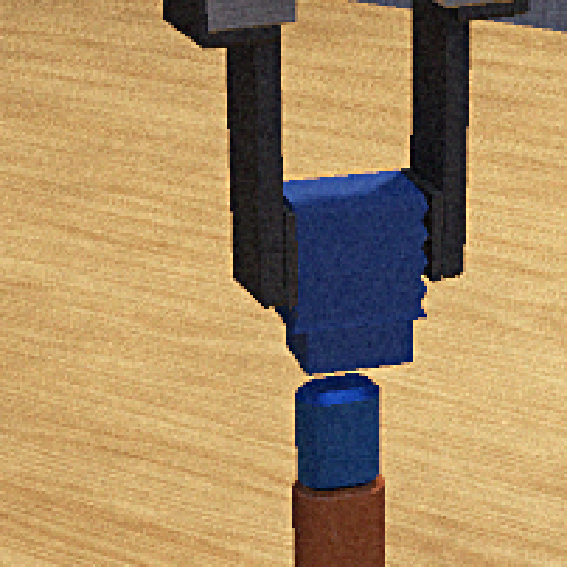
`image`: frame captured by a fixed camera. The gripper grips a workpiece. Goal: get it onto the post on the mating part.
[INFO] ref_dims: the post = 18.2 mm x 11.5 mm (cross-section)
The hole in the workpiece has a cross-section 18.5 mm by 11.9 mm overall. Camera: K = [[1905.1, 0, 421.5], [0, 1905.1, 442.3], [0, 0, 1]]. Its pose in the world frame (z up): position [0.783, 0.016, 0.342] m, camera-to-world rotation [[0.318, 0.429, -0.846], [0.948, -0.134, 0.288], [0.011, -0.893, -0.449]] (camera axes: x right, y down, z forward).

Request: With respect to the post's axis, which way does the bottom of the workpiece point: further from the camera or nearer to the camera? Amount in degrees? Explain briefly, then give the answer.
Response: If it were straight, the workpiece would be seen about 66° from end-on
It's seen about 66° from end-on
Its upper end leans 66 - 66 = 0°
So: 0°
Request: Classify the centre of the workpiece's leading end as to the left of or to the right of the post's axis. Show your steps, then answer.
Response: Bottom at (349, 354), post at (337, 382)
Gap along the axis ≈ 6.7 mm
Pushed straight on, it lands at (349, 383)
Its miss has a component of 11.8 px to the right
Scale that way ≈ 4.82 px/mm
Offset = 11.8 / 4.82 = 2.4 mm
So: Right
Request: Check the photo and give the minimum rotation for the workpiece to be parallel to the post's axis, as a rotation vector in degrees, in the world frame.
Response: [0, 0, 0]
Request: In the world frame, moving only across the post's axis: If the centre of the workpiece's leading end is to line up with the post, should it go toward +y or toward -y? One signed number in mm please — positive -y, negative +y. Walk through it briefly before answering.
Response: Move to the right ≈ -2.4 mm, along [0.28, 0.96, 0.00]
Move further from the camera ≈ 0.5 mm, along [-0.96, 0.28, 0.00]
y: -2.4 × 0.96 + 0.5 × 0.28 = -2.2 mm
So: 2.2
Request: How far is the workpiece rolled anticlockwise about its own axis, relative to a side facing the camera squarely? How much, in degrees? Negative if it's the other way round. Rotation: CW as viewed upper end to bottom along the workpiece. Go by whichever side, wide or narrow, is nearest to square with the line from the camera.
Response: 16
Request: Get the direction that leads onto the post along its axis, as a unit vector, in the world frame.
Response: [0.00, 0.00, -1.00]
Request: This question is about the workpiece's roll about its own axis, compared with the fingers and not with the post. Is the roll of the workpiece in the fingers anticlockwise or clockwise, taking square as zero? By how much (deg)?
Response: Clockwise, 7°
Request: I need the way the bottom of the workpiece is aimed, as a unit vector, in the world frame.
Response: [0.00, 0.00, -1.00]
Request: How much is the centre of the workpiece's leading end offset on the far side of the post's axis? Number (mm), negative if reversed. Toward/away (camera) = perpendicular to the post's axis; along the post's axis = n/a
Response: -0.5
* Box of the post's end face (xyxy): [304, 373, 370, 392]
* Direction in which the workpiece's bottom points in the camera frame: [-0.01, 0.89, 0.45]
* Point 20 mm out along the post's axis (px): (336, 293)
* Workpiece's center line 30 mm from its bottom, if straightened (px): (348, 216)
